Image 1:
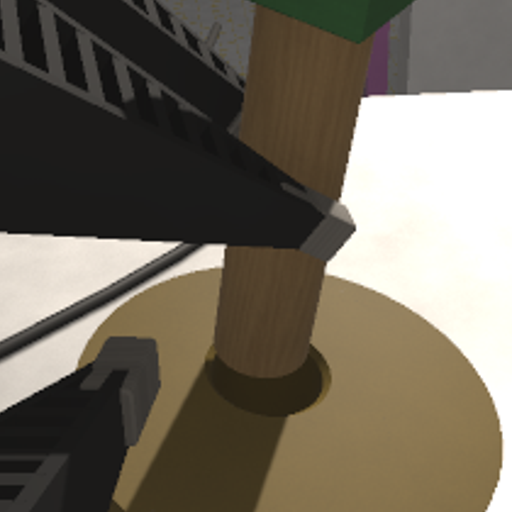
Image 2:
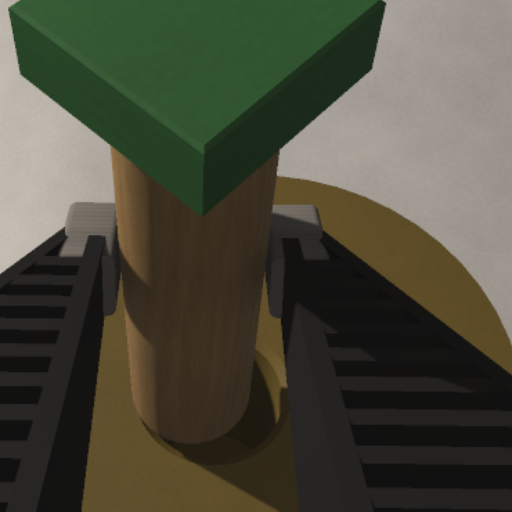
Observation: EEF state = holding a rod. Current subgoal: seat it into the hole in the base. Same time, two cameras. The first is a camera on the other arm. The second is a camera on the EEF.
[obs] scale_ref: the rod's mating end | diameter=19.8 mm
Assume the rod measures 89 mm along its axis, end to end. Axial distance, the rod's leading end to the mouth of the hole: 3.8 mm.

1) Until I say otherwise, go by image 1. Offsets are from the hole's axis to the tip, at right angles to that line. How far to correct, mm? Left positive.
-2.6 mm
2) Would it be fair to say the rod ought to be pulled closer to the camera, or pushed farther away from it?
pulled
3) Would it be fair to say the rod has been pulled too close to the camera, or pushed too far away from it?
pushed
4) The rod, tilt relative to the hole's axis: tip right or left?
right
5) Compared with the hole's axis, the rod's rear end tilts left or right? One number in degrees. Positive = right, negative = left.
-1.8
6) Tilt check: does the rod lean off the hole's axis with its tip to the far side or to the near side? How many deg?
0.9° to the far side
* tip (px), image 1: [261, 344]
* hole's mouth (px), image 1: [268, 369]
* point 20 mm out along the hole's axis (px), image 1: [284, 297]
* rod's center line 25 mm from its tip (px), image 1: [277, 250]
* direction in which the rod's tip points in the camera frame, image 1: [-0.19, 0.74, 0.64]
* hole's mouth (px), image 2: [213, 391]
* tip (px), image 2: [190, 387]
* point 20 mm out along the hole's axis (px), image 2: [216, 332]
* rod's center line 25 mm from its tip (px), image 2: [192, 314]
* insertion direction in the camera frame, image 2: [0.00, 0.62, 0.78]
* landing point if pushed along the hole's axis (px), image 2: [190, 397]
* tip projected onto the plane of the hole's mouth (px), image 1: [258, 357]
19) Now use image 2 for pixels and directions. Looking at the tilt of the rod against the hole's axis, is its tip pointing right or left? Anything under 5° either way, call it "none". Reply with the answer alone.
none
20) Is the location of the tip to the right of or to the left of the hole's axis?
left
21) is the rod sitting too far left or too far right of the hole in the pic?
too far left
